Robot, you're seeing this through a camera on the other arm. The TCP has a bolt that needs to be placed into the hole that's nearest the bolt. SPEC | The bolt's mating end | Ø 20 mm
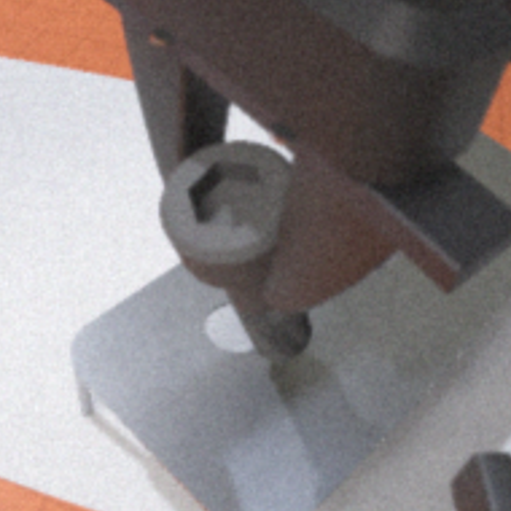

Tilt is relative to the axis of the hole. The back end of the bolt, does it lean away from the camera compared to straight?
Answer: No
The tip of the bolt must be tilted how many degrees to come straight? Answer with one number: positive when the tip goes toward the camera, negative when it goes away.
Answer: +16°
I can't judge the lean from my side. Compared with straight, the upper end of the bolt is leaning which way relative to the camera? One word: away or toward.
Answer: toward
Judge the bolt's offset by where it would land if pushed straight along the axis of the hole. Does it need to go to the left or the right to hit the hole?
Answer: left
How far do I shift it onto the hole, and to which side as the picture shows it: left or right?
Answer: 15.1 mm to the left
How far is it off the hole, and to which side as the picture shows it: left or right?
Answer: 15.1 mm to the right
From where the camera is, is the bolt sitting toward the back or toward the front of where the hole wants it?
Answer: front
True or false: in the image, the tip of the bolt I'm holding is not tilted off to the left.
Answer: True
